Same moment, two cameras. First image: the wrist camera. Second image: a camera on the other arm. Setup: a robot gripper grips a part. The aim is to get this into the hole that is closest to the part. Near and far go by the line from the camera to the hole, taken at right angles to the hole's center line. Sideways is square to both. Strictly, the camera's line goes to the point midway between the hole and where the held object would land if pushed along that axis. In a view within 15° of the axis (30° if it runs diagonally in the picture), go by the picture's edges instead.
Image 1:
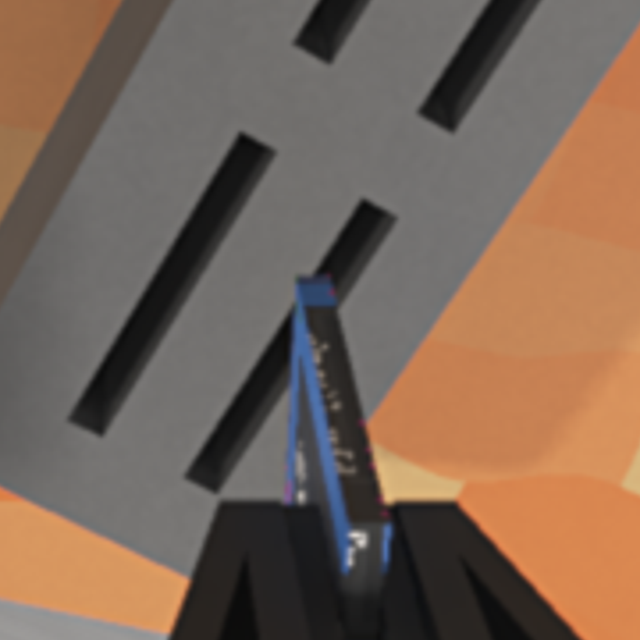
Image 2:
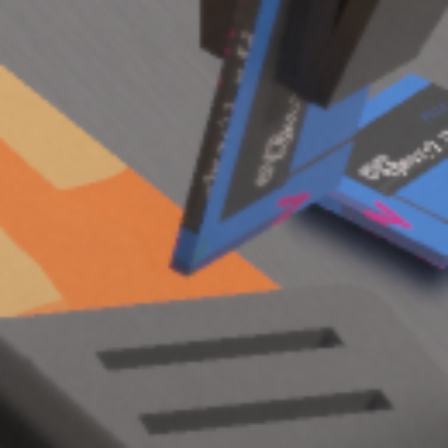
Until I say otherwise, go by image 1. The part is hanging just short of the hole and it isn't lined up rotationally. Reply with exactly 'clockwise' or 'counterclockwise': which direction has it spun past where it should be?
counterclockwise
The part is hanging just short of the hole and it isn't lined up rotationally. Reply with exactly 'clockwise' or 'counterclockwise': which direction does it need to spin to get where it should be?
clockwise
